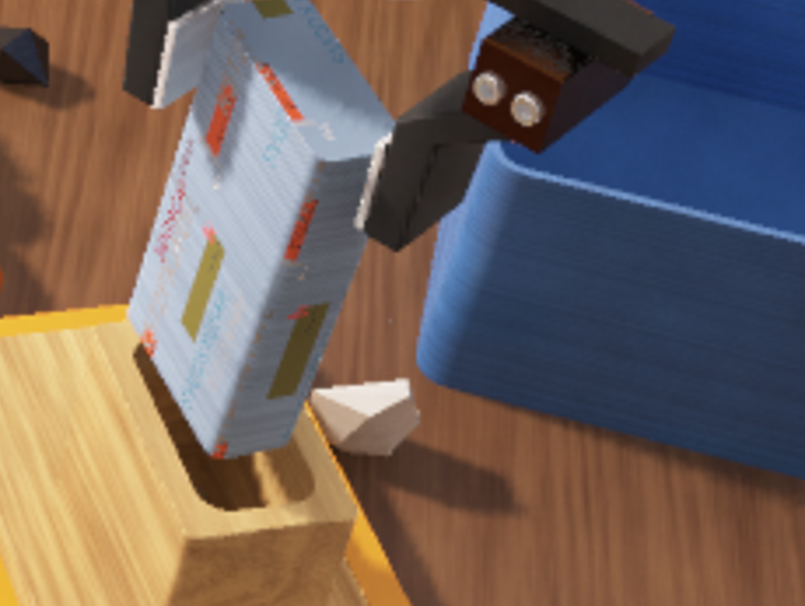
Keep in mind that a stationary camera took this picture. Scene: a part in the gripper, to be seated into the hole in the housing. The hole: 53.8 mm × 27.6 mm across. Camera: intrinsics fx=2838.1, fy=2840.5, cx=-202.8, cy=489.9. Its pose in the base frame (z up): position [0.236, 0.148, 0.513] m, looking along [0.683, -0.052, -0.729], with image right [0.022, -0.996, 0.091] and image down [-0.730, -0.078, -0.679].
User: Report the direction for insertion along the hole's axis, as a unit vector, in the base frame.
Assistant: [0.00, 0.00, -1.00]
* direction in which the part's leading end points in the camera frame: [-0.13, 0.64, 0.76]
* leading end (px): (207, 374)
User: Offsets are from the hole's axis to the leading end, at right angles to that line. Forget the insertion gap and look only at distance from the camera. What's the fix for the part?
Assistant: Move it toward the camera.
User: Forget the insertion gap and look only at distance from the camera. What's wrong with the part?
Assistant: Too far from the camera.
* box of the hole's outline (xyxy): [124, 327, 325, 514]
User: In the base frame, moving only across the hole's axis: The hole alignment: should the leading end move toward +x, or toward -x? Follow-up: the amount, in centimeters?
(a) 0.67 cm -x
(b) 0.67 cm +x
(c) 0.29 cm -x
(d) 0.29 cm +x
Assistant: a
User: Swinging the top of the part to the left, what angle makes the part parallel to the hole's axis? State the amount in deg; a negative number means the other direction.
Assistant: 2.7
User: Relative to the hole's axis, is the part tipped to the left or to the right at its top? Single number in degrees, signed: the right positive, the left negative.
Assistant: 2.7
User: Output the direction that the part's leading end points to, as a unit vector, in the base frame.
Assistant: [0.04, 0.04, -1.00]
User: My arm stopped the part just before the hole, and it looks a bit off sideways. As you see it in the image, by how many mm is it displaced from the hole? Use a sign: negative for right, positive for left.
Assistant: +5.7 mm
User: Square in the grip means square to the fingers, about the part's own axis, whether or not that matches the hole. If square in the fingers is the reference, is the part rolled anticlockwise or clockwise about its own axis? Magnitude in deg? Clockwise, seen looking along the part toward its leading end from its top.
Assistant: clockwise, 26.0°
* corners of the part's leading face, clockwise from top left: (122, 307), (203, 292), (295, 444), (211, 461)
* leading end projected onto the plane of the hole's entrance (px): (202, 395)
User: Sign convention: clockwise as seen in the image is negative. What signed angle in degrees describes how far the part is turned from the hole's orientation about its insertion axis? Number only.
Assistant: 6.3
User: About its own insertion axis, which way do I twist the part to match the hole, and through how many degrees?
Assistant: Clockwise, through 6.3 degrees.
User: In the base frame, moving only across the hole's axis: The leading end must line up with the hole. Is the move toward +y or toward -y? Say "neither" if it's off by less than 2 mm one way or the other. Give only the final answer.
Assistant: -y
